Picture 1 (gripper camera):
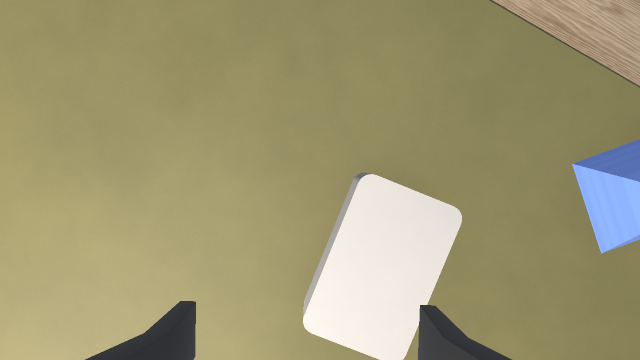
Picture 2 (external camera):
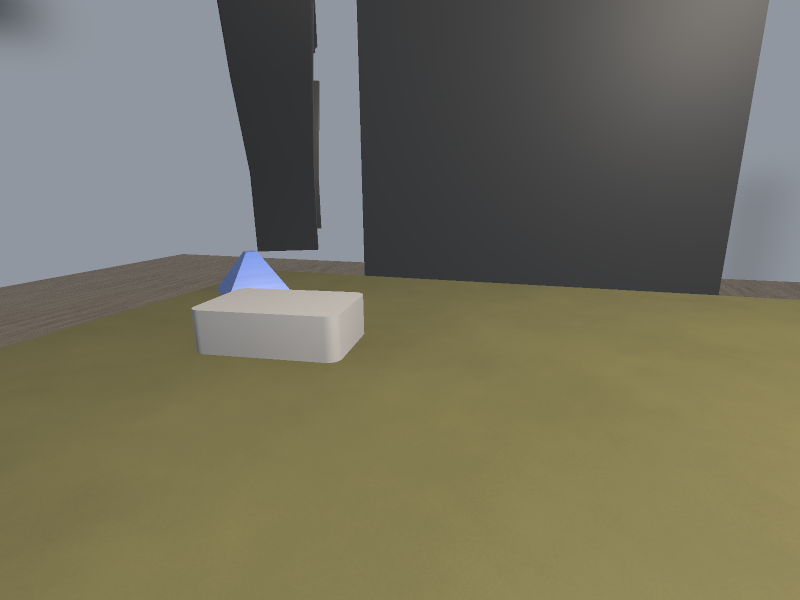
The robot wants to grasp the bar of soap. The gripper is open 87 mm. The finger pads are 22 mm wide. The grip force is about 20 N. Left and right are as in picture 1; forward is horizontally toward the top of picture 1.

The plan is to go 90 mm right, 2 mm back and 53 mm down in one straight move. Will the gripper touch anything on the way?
Yes
